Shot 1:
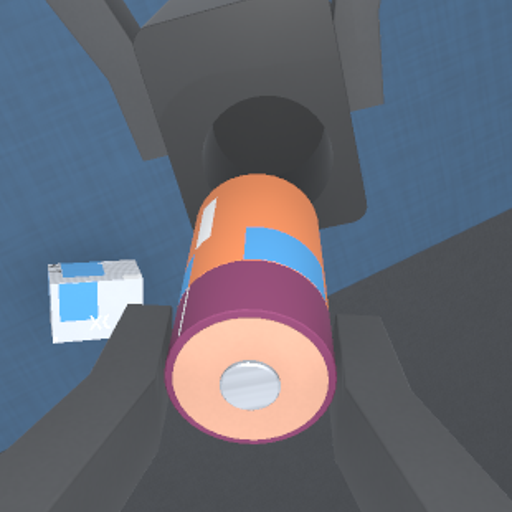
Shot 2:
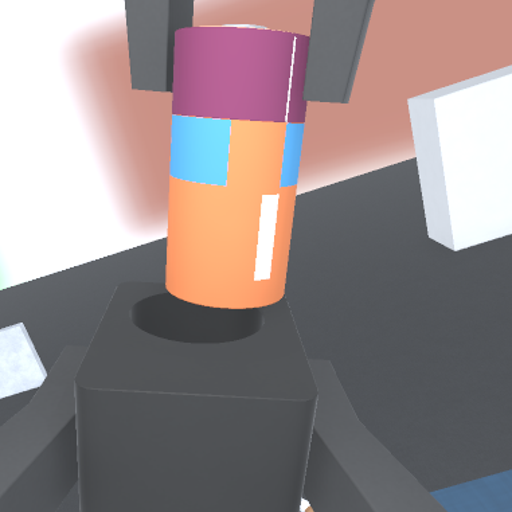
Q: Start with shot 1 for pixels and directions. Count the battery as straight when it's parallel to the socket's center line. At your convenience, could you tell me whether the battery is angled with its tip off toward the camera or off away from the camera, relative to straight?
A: Toward
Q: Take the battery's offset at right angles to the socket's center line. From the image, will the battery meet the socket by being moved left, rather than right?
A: No
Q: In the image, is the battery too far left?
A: Yes
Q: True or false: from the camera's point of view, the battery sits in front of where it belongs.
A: False
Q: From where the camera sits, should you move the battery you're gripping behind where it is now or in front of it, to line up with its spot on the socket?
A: In front
